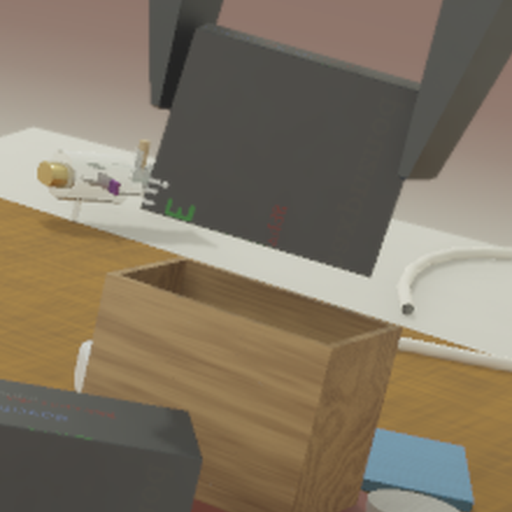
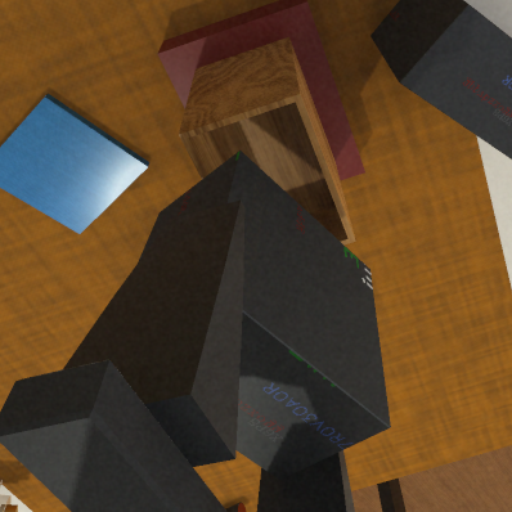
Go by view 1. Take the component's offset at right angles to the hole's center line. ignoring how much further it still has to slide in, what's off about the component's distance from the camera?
it's too far
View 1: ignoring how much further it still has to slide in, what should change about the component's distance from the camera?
make it closer
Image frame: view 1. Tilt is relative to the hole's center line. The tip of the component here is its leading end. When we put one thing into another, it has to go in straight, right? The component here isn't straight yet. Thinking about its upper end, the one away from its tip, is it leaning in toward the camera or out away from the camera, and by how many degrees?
Out away from the camera, 5 degrees.
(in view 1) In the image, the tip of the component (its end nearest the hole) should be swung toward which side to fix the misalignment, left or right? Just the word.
right
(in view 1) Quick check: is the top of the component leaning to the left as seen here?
No.
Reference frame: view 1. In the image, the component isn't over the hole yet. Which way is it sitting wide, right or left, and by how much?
Left, 2.6 mm
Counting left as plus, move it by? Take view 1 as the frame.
-2.6 mm
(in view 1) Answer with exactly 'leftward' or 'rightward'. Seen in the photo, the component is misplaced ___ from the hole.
leftward
